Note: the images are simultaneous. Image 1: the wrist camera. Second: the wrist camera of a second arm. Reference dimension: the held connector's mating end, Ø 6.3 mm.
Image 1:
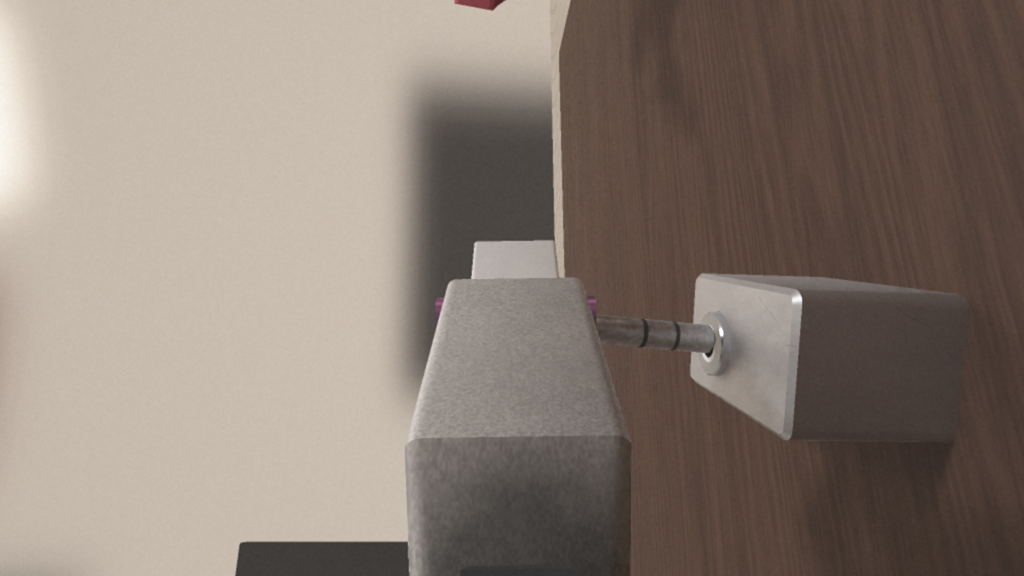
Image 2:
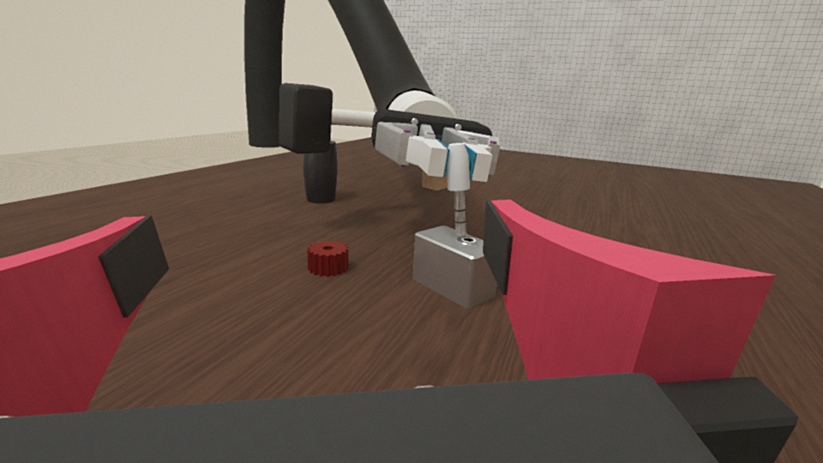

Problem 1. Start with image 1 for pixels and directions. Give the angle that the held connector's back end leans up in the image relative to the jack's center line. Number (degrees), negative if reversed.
3
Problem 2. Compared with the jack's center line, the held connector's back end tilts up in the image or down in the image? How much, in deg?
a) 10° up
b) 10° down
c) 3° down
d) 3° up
d
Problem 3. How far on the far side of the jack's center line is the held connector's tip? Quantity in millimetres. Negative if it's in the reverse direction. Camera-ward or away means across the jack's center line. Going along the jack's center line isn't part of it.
-4.9
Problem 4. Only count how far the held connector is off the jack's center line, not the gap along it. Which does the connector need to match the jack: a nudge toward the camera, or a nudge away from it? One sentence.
It needs a nudge away from the camera.
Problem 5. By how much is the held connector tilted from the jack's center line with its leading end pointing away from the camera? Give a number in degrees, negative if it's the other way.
7
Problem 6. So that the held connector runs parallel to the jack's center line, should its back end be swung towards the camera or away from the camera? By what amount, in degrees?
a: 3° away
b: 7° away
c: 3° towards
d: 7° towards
b
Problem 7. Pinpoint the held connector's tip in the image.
(710, 339)
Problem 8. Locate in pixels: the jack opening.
(708, 343)
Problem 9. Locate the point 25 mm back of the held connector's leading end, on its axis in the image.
(606, 329)
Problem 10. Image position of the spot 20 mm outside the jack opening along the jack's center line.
(624, 341)
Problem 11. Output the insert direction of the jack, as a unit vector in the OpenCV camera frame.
[1.00, 0.03, 0.08]
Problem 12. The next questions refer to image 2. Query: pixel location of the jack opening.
(468, 239)
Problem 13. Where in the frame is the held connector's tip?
(461, 235)
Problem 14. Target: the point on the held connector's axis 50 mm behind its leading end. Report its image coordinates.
(457, 154)
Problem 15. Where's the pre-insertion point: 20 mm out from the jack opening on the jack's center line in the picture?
(471, 208)
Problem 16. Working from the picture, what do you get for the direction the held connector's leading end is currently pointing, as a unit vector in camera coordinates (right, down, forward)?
[0.09, 0.95, 0.30]
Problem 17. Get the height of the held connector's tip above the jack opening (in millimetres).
1.5 mm
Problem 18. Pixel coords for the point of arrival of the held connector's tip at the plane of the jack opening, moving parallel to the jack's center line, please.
(460, 238)
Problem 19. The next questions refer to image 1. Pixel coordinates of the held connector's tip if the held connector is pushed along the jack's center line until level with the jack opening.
(717, 339)
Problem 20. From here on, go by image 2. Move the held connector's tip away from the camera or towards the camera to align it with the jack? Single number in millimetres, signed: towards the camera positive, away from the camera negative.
1.6
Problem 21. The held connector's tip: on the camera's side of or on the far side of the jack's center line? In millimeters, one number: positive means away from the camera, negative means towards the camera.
1.6
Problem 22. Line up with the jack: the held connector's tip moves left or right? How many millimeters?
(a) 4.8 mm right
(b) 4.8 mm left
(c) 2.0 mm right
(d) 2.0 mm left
a
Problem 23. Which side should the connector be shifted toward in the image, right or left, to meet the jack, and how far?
Right, 4.8 mm
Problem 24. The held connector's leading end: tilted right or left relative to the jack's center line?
Right
